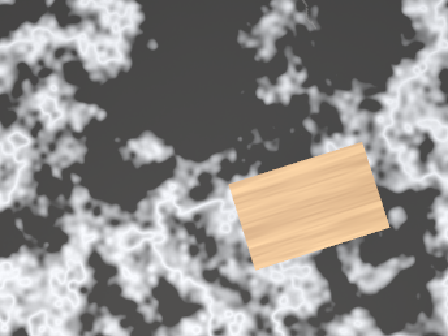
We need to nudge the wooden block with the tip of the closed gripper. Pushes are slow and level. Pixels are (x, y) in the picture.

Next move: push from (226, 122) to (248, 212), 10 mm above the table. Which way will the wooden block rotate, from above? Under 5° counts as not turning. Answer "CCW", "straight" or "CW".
CCW
